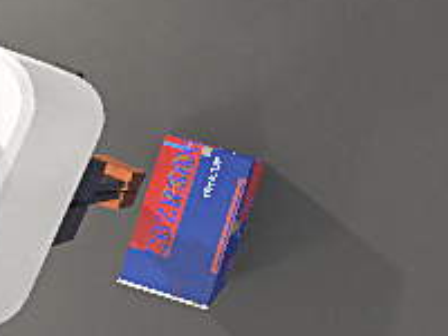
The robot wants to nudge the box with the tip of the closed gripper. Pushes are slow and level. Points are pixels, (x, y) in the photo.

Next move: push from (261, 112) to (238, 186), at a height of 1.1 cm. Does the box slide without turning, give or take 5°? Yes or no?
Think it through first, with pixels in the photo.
In the photo, it goes mostly down.
The center of mass is at (199, 214). Projected to the push's height, it's at (206, 211).
The push's line passes right of the center of mass.
Pushing down, right of the center of mass, turns it clockwise.
Answer: No
